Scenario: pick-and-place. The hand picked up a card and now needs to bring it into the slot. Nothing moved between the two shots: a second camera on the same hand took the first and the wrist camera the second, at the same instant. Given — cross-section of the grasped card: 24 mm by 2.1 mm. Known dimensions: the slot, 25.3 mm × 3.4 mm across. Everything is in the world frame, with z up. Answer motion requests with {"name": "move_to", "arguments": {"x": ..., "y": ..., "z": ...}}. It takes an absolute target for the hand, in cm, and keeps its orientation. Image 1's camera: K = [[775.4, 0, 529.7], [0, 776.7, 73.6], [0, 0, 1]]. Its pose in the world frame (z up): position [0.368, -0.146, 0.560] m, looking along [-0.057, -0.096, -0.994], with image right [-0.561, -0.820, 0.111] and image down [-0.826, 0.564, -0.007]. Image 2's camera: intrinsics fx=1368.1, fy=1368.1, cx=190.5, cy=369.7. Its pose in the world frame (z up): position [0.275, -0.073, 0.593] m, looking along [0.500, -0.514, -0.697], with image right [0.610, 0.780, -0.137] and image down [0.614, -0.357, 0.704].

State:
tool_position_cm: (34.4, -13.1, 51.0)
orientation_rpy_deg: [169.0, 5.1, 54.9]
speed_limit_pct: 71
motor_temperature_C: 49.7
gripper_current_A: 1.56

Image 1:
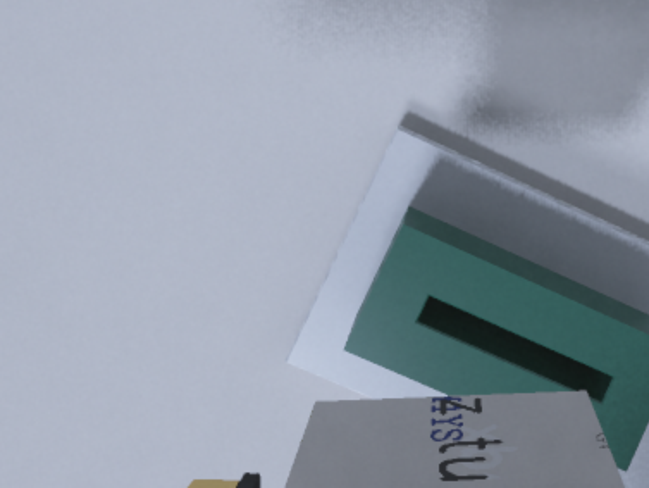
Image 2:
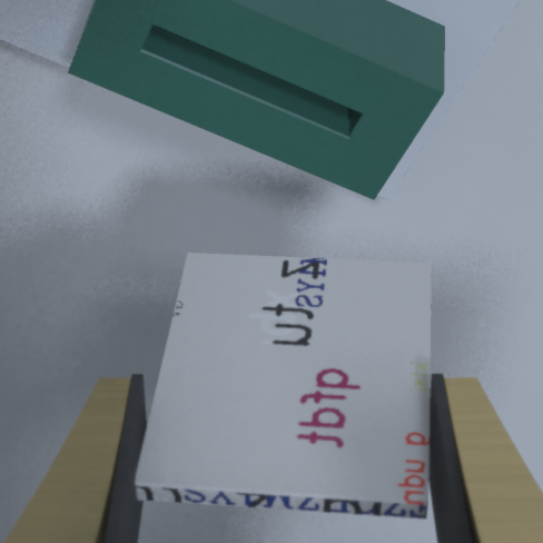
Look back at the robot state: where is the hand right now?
(34.4, -13.1, 51.0)
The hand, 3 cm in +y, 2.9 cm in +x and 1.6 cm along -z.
{"name": "move_to", "arguments": {"x": 37.3, "y": -10.1, "z": 49.4}}
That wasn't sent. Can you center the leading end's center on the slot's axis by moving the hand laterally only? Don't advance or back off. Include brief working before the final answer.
Now at (34.4, -13.1, 51.0)
Move by (-0.8, -0.4, 0.0)
x: 34.4 - 0.8 = 33.6
y: -13.1 - 0.4 = -13.5
z: 51.0 + 0.0 = 51.0
Final answer: {"name": "move_to", "arguments": {"x": 33.6, "y": -13.5, "z": 51.0}}
